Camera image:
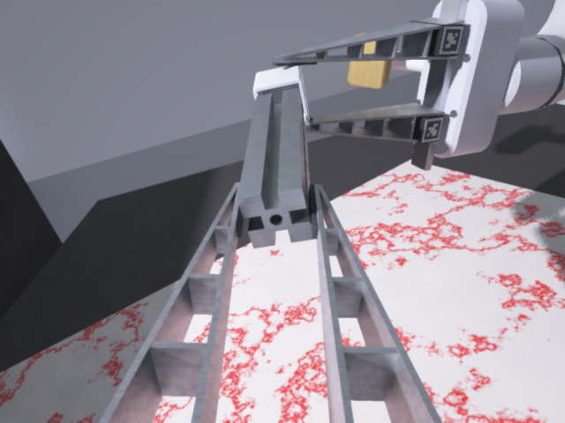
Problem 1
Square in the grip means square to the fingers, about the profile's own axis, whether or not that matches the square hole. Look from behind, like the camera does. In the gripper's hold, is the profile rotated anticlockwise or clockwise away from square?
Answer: It's rotated anticlockwise by 13.7 degrees.
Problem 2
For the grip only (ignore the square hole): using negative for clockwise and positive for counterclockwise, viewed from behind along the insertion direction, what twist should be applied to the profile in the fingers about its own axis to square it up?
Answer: -13.7°
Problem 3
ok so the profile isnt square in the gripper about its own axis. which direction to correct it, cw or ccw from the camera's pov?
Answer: cw
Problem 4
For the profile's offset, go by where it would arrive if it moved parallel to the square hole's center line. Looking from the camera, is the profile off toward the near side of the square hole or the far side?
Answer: Near side
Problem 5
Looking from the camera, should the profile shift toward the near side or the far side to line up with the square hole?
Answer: Far side
